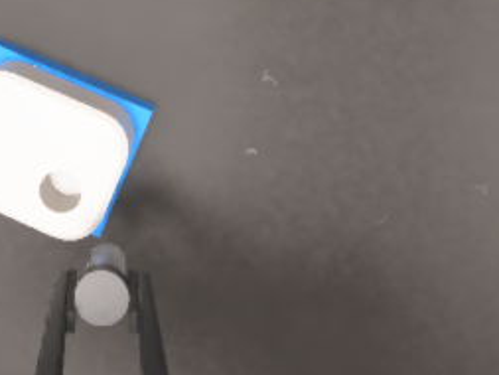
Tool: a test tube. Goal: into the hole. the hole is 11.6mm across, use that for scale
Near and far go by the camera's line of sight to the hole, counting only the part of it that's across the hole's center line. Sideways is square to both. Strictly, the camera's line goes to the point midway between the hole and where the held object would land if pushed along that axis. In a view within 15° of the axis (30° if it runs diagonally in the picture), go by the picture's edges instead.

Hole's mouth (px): (60, 191)
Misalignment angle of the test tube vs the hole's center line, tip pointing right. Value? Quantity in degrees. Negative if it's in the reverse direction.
-1
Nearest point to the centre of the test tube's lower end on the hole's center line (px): (53, 204)
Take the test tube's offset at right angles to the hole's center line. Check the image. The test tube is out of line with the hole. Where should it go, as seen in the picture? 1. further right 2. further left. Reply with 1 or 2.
2
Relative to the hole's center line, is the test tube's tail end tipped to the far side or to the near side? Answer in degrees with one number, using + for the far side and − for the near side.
-11
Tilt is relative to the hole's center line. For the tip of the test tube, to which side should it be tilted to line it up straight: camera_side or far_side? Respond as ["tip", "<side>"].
["tip", "camera_side"]
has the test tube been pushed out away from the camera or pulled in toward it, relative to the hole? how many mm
pushed out away from the camera, 7.8 mm
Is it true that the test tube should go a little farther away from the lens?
No
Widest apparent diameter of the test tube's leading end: 35 px
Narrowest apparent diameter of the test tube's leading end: 34 px
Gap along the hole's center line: 10.2 mm
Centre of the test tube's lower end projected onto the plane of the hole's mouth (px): (111, 247)
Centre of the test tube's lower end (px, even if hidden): (107, 261)
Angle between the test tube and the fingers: 21°
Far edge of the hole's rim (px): (52, 211)
